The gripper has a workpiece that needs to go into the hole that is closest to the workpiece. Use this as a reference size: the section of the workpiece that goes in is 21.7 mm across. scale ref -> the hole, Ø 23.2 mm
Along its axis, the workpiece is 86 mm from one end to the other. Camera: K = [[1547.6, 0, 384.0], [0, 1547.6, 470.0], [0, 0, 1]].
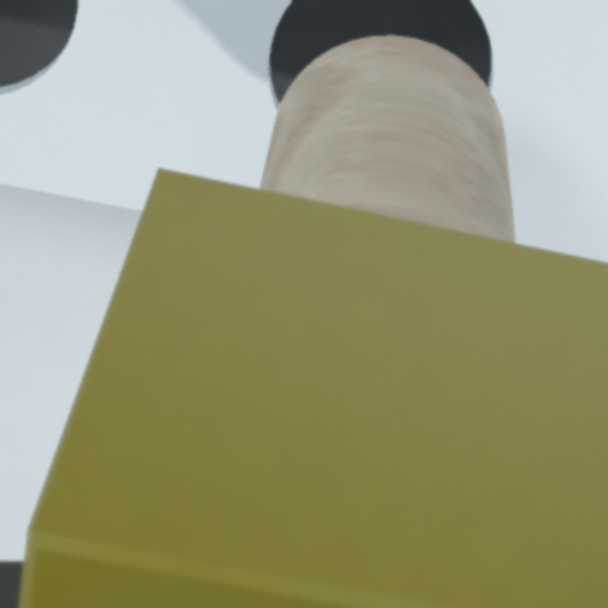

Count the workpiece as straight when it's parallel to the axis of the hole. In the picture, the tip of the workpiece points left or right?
right

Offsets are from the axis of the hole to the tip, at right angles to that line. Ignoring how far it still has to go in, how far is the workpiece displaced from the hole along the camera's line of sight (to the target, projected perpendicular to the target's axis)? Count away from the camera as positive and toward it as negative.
+1 mm
